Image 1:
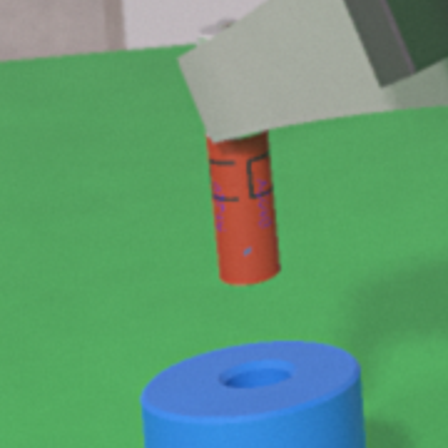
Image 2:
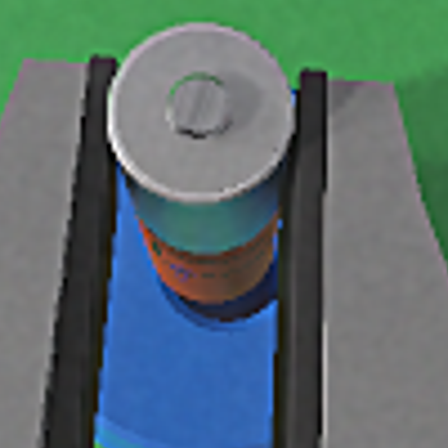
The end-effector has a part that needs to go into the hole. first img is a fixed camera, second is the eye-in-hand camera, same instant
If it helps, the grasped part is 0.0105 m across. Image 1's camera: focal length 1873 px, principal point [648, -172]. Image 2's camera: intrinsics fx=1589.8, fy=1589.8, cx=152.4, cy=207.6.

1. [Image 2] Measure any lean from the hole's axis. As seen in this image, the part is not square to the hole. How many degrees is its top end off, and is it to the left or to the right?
4 degrees, to the left
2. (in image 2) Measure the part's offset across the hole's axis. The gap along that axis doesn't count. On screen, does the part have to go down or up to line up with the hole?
Up
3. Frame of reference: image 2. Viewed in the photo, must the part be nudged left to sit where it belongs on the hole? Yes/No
No
